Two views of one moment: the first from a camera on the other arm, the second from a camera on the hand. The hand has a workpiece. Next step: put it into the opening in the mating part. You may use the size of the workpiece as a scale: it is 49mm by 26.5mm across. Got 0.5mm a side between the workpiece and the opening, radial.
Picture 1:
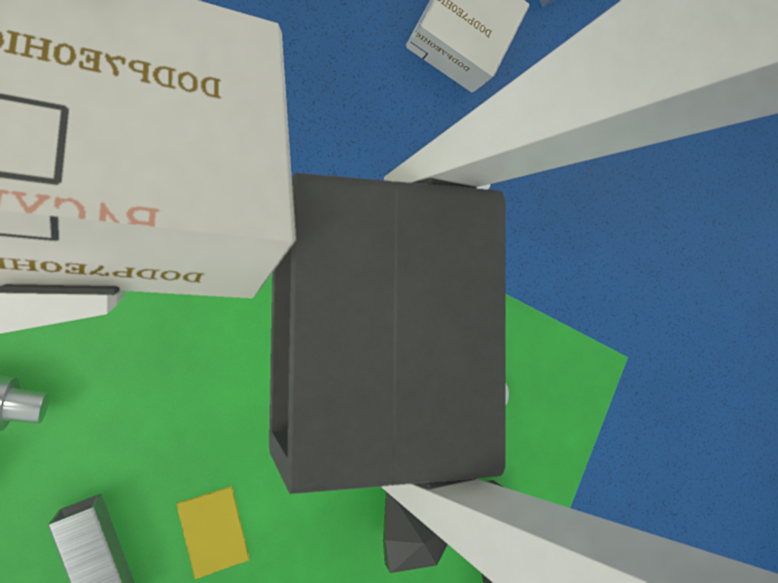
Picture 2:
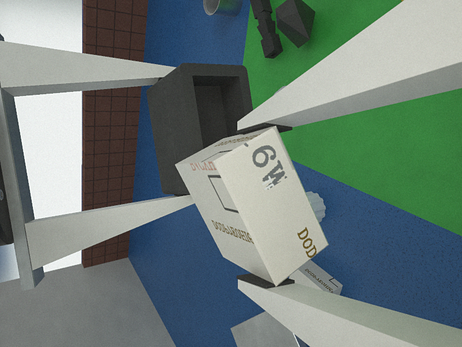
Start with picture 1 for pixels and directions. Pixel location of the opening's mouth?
[280, 329]
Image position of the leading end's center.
[269, 164]
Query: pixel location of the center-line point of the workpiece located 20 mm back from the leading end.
[165, 146]
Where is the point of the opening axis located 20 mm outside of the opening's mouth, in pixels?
[184, 329]
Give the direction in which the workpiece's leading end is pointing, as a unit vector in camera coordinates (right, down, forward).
[0.89, 0.07, 0.46]
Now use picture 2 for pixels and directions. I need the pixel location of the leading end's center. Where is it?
[222, 197]
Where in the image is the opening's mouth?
[224, 126]
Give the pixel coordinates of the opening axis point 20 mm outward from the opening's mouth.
[248, 118]
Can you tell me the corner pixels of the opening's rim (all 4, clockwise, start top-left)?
[192, 75], [239, 76], [253, 172], [208, 180]
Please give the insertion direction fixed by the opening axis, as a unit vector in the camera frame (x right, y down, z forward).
[-0.55, 0.06, 0.83]
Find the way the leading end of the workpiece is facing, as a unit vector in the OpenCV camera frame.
[-0.41, 0.00, 0.91]
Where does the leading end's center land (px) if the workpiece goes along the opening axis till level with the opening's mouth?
[217, 197]
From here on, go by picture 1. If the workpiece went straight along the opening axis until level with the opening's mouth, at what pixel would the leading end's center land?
[290, 165]
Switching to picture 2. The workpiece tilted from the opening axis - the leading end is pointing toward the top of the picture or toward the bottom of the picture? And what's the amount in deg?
2 degrees up
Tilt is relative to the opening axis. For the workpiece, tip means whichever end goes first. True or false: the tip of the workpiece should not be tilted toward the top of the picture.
True
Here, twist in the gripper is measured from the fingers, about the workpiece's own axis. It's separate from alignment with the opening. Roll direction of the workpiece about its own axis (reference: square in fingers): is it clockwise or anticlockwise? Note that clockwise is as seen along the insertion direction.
Anticlockwise
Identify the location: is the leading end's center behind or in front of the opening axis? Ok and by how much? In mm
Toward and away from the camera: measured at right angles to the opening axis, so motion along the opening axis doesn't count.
11 mm in front
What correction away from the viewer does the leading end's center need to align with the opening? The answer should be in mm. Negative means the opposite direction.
11
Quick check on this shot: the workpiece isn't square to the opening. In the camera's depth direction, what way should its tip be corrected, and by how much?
Toward the camera, 10°
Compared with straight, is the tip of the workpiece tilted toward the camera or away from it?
The tip is tilted 10° away from the camera.
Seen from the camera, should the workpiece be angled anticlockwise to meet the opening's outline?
No
